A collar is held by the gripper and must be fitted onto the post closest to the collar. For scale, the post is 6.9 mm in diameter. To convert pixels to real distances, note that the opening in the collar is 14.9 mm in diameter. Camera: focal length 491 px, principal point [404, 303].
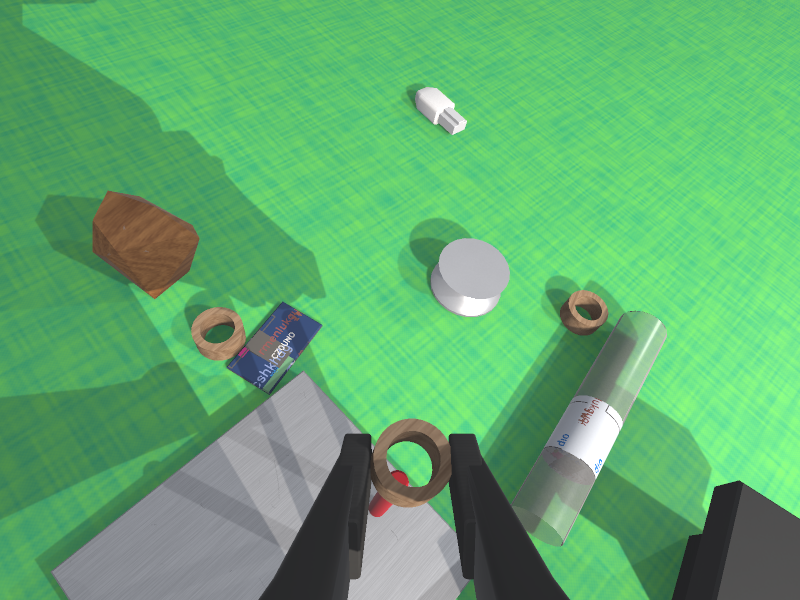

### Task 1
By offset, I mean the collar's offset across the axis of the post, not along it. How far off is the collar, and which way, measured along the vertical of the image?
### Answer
2.6 mm toward the top

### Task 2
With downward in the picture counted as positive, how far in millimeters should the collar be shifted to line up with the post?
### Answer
+2.6 mm

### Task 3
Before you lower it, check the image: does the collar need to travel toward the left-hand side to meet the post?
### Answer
Yes

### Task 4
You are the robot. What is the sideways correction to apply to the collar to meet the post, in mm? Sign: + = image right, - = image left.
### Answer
-1.6 mm
